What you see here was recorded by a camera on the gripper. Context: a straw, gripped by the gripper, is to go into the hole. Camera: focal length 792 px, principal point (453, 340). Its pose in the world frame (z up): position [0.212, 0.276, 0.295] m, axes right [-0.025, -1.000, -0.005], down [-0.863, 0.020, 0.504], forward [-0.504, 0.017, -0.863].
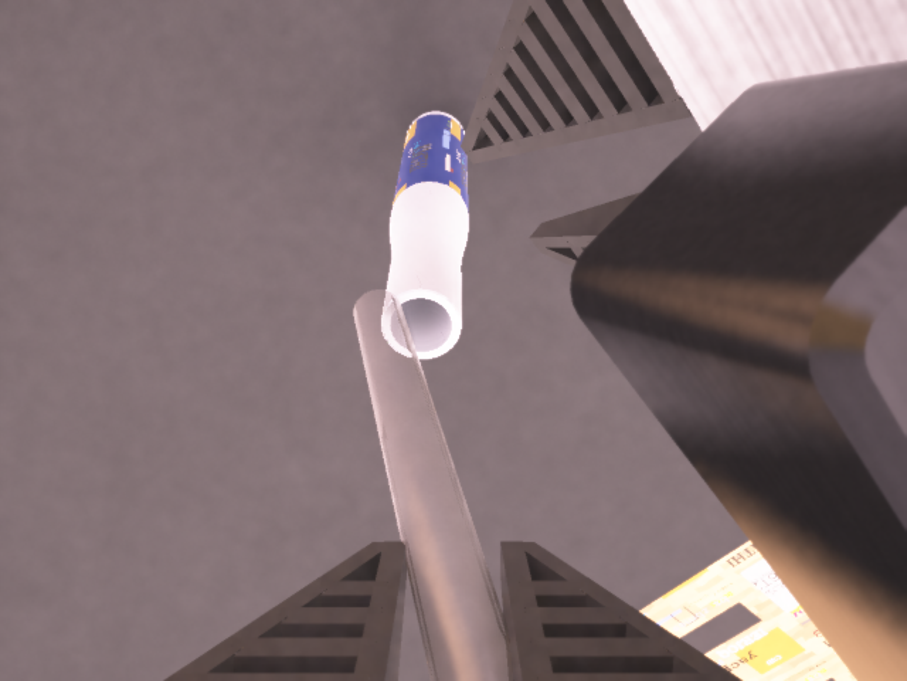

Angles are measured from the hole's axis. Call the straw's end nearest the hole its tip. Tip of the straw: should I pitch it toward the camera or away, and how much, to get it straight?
Toward, 3°
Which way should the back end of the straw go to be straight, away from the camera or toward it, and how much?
Away from the camera, 3 degrees.
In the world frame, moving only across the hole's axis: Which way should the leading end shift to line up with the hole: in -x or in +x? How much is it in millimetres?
-x, 5.7 mm
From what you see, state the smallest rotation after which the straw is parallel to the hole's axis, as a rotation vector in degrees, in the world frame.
[-12, -1, 0]
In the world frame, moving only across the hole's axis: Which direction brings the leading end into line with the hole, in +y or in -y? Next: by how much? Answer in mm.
-y, 8.9 mm
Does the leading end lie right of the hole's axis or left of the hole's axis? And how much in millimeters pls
Left, 9.8 mm
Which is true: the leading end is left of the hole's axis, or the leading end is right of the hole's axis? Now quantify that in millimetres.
Left, 9.8 mm
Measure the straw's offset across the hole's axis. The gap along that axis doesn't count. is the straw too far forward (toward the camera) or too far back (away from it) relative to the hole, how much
too far forward, 4.1 mm
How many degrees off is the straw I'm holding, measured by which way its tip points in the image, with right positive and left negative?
-12°
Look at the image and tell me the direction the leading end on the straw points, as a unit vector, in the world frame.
[-0.01, 0.21, -0.98]
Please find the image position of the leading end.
(377, 311)
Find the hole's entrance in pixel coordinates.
(421, 325)
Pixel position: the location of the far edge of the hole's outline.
(417, 352)
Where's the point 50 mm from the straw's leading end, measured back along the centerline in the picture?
(415, 451)
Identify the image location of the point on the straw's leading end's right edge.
(401, 312)
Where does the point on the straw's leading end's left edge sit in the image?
(353, 310)
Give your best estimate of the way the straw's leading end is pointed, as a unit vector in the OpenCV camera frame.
[-0.20, -0.48, 0.85]
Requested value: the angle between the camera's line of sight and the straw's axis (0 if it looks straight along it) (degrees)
28°
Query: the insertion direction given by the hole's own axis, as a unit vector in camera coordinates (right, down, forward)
[0.00, -0.50, 0.86]
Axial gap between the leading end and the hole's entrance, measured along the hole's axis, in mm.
3.5 mm
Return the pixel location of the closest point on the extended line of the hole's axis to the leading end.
(420, 333)
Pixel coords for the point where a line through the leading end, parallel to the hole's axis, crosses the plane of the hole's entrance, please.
(379, 303)
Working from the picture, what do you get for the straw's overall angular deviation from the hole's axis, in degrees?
12°
